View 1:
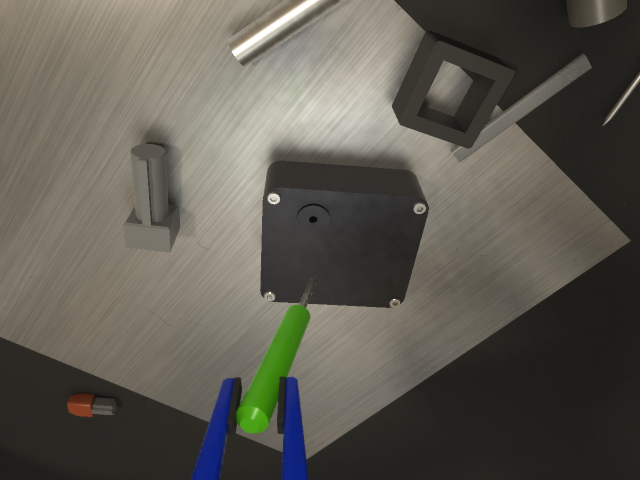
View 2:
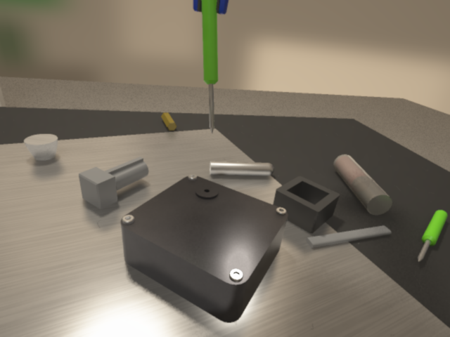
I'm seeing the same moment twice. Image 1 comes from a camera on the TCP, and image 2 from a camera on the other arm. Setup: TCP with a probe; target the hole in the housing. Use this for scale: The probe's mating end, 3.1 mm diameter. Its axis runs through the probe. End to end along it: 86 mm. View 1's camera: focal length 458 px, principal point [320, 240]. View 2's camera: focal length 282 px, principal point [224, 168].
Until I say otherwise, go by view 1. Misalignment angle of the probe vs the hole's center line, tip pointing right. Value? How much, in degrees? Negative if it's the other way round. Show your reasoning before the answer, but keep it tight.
Tip at [316, 275]
50 mm back along its center line: [285, 343]
If it were straight, that would be at [319, 371]
The difference has a component of 31.9 px left
At about 3.02 px/mm, that's 31.9 / 3.02 = 10.6 mm
Its tail end leans asin(10.6 / 50) = 12° that way, so its tip points right
=> 12
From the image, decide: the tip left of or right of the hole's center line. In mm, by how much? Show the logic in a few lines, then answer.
Tip at [316, 275], hole at [313, 219]
Gap along the axis ≈ 43.5 mm
Pushed straight in, it lands at [314, 219]
Its miss has a component of 1.0 px right
Scale that way ≈ 1.99 px/mm
Offset = 1.0 / 1.99 = 0.5 mm
=> 0.5 mm right
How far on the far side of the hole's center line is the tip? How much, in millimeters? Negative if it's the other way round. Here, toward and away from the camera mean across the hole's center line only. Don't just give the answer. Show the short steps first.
View 1: tip at [316, 275], hole at [313, 219]
View 2: tip at [212, 133], hole at [206, 190]
Let g be the gap along the axis, d the offset away from view 1's camera, and s the offset to the right in view 1
s ≈ 0.5 mm
In view 1 it looks 23.8 mm out along the axis: 0.55 g + 0.84 d = 23.8
In view 2 it looks 36.6 mm out along the axis: 0.84 g - 0.49 d - 0.22 s = 36.6
Solving: g = 43.6 mm, d = -0.2 mm
=> -0.2
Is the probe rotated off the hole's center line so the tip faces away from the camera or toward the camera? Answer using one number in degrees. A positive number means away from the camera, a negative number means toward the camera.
14
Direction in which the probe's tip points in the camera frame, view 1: [0.19, -0.37, 0.91]
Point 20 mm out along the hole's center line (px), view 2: [208, 165]
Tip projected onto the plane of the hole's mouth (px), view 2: [207, 190]
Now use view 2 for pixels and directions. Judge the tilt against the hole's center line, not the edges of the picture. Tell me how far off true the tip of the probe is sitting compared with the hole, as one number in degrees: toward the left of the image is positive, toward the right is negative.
-6°
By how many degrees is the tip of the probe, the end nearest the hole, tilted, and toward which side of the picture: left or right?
6° to the right
